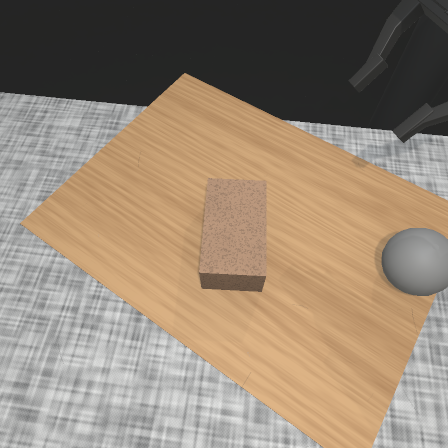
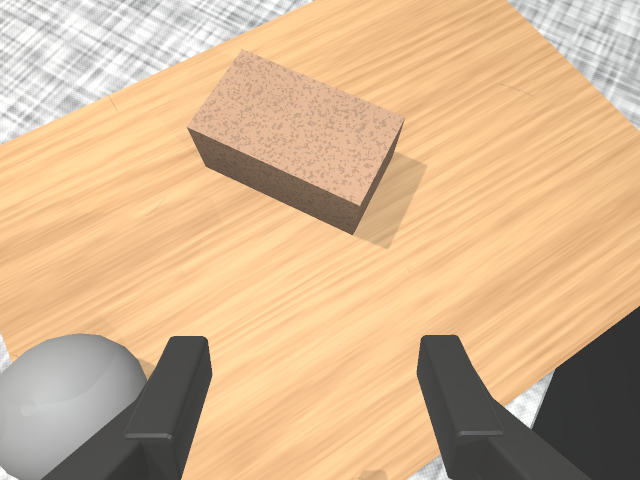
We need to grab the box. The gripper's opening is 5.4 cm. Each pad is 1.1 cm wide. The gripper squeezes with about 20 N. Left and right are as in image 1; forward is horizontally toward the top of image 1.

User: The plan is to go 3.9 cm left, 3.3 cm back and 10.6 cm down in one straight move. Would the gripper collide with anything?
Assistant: No
